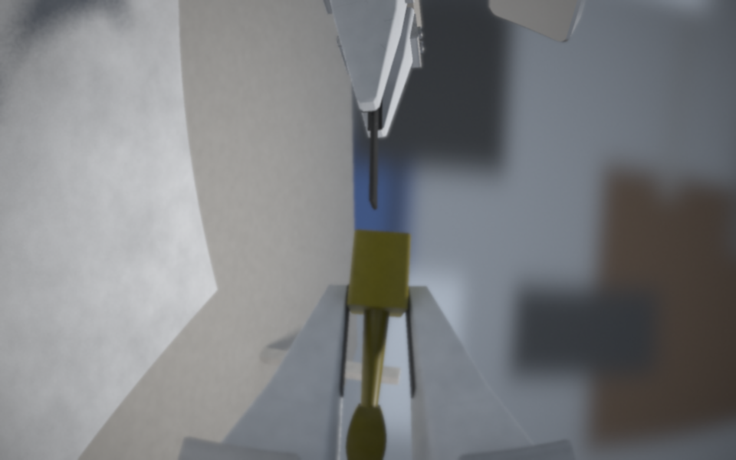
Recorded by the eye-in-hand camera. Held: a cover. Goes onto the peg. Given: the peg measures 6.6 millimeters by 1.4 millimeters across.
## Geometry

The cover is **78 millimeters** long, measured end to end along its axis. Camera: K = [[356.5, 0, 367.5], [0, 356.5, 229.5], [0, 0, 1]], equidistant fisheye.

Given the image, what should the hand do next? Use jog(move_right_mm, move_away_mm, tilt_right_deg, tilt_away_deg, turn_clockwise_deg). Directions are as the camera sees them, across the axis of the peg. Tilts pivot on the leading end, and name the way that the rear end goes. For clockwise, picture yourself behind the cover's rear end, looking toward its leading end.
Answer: jog(-2.2, -2.3, 3, 0, -10)
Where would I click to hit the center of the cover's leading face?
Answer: (381, 242)
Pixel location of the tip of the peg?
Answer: (373, 205)
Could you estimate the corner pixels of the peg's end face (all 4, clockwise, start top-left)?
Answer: (368, 200), (373, 199), (377, 210), (372, 210)
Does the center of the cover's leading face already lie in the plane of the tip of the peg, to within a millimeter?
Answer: No
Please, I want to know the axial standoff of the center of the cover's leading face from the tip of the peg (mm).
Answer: 9.3
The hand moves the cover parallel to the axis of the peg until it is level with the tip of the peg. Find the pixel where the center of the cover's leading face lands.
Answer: (381, 209)
